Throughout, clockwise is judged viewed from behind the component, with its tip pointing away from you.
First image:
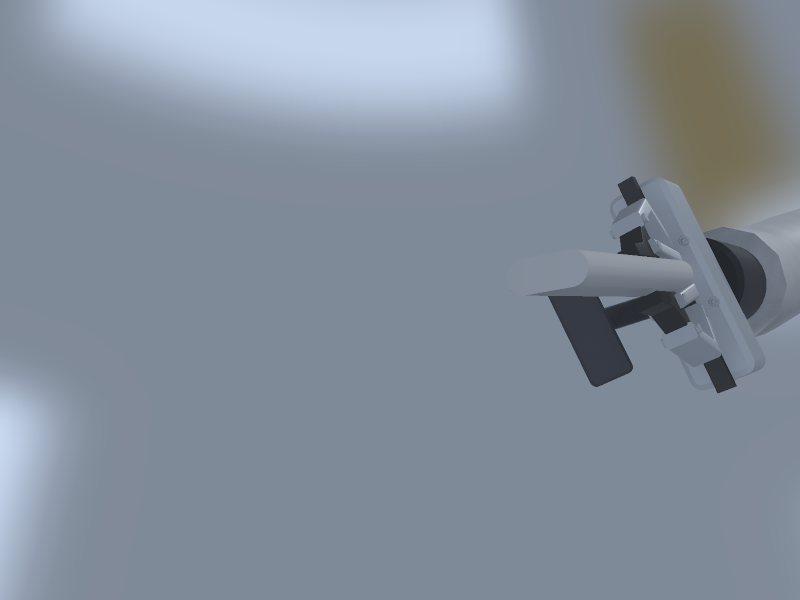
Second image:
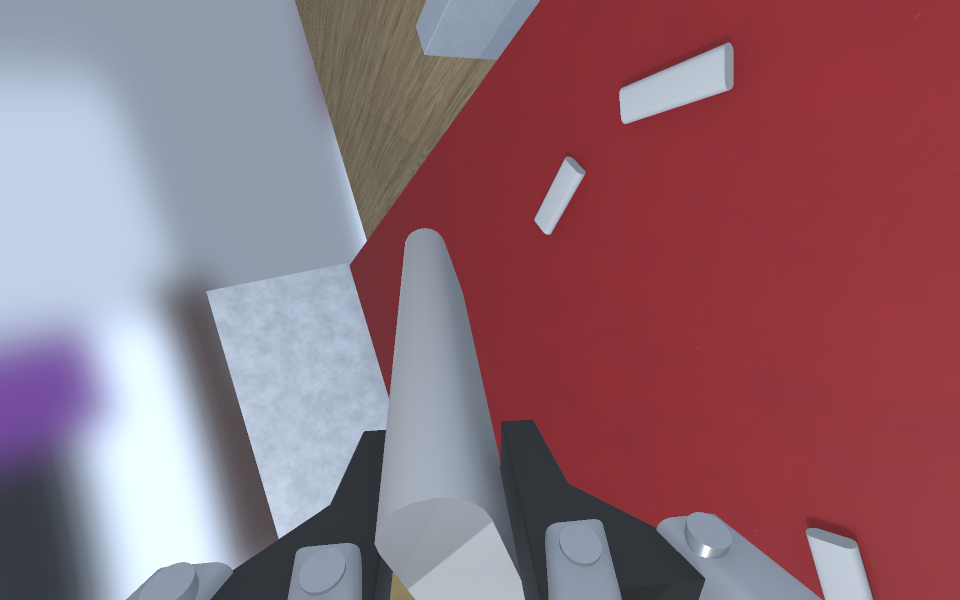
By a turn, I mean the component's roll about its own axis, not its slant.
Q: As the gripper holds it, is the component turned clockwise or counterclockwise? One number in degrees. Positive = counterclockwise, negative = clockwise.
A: 17
